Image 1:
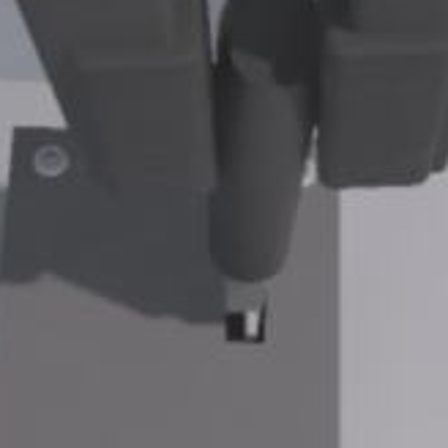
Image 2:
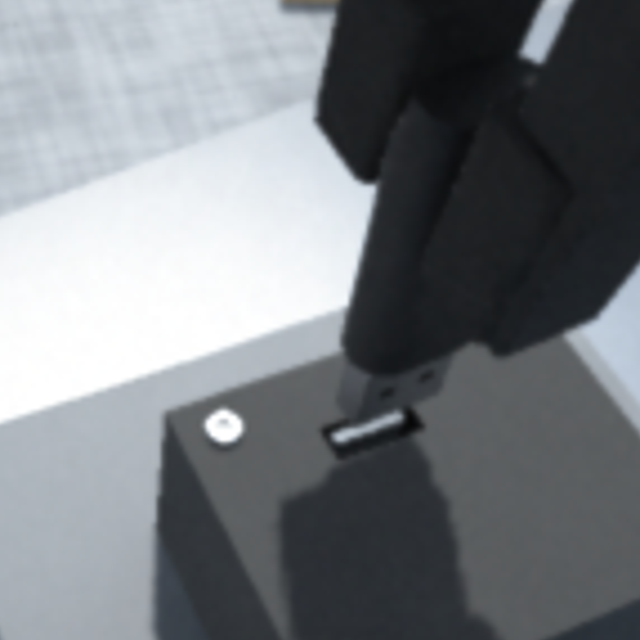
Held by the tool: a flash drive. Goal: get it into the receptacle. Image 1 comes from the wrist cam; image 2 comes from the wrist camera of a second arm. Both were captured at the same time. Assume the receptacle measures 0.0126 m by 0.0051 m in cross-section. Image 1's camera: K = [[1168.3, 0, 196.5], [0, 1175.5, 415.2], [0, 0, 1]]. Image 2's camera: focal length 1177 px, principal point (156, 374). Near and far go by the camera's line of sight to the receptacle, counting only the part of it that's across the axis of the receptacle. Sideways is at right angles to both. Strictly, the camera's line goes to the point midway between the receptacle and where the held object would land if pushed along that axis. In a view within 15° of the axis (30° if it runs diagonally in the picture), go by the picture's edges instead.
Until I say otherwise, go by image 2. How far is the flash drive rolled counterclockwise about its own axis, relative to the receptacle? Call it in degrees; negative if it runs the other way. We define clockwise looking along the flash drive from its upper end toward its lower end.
3
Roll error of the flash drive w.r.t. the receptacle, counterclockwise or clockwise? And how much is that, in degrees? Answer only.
3 degrees counterclockwise
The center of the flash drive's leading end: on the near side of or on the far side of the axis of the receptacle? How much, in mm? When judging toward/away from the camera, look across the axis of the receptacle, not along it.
0.9 mm to the near side
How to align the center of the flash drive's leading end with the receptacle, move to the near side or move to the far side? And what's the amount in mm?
0.9 mm to the far side
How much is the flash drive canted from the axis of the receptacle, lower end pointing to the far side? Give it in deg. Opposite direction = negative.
1
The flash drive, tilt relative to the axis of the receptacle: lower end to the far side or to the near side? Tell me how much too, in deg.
1 degree to the far side
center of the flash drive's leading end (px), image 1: (242, 267)
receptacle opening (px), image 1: (246, 296)
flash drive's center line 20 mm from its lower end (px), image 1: (252, 183)
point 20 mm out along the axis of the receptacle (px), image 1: (256, 225)
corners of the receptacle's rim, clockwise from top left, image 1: (227, 249), (267, 251), (265, 343), (224, 342)
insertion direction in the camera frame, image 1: [-0.02, 0.29, 0.96]
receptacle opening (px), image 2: (372, 428)
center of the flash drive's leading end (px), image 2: (387, 398)
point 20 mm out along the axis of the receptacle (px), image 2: (406, 329)
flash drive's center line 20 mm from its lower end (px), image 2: (421, 289)
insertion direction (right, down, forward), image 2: [-0.04, 0.58, 0.81]
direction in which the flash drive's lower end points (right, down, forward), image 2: [-0.02, 0.58, 0.81]
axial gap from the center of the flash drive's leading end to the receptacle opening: 8.1 mm
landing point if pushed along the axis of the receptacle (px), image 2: (374, 435)
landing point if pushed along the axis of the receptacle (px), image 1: (238, 293)
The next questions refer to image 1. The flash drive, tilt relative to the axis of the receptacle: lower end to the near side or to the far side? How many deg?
1 degree to the near side
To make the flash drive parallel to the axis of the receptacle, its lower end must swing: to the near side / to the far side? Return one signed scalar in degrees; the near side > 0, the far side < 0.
-1
